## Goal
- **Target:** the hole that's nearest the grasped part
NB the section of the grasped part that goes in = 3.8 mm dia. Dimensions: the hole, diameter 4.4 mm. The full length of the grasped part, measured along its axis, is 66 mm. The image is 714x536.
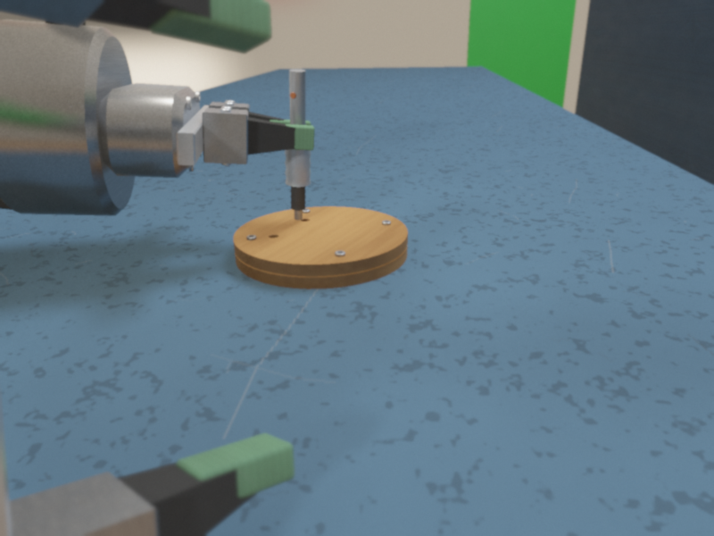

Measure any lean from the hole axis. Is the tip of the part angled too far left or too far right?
Too far left

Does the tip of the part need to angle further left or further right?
Further right

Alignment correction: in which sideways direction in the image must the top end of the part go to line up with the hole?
Left

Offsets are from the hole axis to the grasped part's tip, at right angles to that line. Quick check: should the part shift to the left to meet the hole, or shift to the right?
It should shift to the right.

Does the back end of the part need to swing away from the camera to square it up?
Yes

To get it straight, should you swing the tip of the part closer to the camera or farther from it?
closer
